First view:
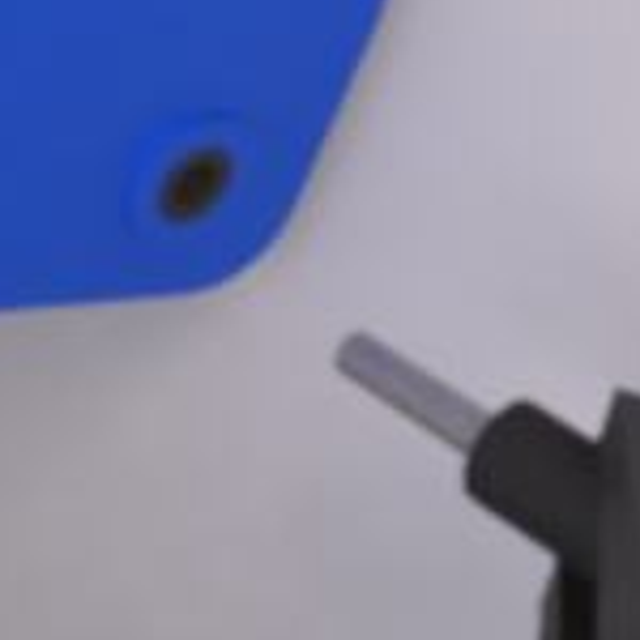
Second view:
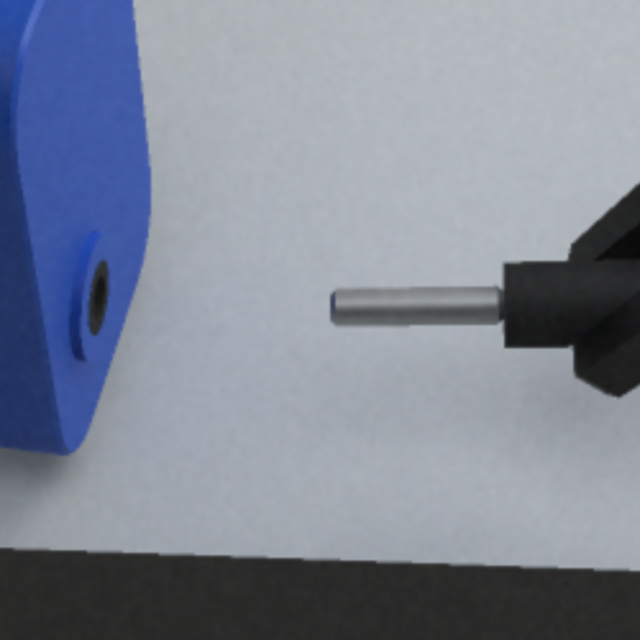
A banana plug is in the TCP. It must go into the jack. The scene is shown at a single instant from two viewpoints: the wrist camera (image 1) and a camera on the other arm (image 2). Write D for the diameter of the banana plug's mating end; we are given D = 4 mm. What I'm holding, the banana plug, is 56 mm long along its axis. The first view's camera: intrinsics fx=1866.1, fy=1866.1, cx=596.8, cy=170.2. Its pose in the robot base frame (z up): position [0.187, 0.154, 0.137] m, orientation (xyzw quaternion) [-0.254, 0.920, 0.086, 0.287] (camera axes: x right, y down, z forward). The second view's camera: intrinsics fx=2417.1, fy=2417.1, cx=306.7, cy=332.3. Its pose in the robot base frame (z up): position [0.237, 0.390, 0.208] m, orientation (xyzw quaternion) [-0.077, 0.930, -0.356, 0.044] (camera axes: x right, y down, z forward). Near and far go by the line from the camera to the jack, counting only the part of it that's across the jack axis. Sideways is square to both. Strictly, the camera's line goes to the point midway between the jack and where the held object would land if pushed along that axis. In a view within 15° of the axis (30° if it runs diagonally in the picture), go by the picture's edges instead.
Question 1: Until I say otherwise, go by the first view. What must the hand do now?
Tilt the banana plug's tail end 7 degrees down in the image and 6 degrees farther from the camera, pivoting on its tip. Shift the banana plug 1.7 mm up in the image and 2.6 mm farther from the camera. Then slide it straight in.

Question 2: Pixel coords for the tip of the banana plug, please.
(348, 349)

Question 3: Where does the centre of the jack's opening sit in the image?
(195, 185)

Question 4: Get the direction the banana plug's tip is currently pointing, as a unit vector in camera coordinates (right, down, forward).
[-0.74, -0.39, 0.54]

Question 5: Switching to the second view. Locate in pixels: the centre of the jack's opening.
(98, 297)

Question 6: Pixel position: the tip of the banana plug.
(330, 307)

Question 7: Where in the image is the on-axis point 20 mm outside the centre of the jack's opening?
(282, 320)

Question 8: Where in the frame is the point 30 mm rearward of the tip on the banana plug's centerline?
(620, 303)

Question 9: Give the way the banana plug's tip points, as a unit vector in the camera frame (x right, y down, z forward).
[-1.00, 0.01, 0.06]

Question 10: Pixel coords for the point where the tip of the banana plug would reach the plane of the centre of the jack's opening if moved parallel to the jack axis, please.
(95, 278)

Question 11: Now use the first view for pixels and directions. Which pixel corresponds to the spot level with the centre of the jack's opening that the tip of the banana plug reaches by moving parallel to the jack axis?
(168, 186)

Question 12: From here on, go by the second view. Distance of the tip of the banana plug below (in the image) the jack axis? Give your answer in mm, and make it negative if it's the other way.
-2.0

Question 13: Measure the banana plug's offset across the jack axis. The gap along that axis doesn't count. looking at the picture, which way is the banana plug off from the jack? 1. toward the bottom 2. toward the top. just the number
2

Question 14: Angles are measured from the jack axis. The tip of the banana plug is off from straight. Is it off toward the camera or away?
toward

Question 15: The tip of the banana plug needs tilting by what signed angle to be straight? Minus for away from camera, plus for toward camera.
-5°
